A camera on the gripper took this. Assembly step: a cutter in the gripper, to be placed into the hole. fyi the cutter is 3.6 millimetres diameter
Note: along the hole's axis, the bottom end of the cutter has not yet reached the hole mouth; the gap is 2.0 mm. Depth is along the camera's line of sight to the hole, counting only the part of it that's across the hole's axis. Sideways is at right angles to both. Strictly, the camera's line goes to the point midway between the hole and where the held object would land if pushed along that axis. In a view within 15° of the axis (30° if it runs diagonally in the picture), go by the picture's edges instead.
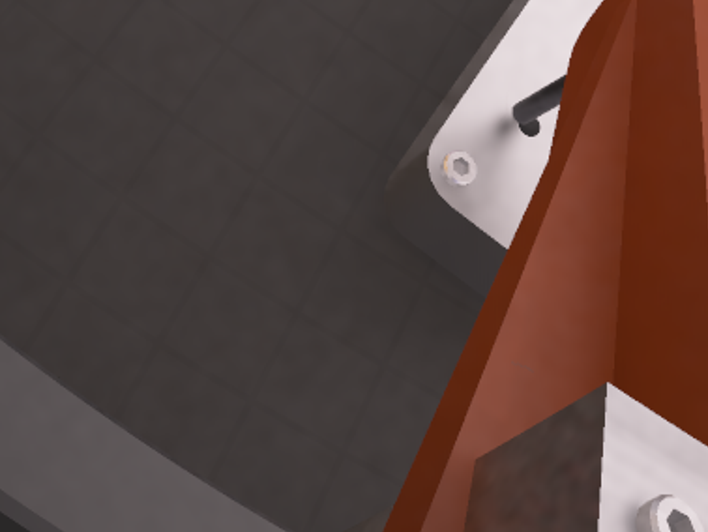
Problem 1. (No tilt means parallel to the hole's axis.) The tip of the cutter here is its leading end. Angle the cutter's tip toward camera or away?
away
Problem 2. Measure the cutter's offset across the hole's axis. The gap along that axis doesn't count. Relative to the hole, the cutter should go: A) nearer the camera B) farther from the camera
B
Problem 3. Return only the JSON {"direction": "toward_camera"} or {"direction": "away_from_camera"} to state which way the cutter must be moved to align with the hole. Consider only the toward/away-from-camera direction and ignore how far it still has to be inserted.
{"direction": "away_from_camera"}
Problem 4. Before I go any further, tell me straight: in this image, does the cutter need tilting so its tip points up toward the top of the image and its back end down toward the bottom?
No
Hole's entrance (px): (529, 125)
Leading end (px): (520, 114)
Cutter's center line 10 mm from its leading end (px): (558, 92)
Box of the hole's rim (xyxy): [518, 113, 540, 136]
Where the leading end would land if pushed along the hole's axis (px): (514, 118)
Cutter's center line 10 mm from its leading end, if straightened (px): (551, 90)
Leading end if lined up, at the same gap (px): (535, 120)
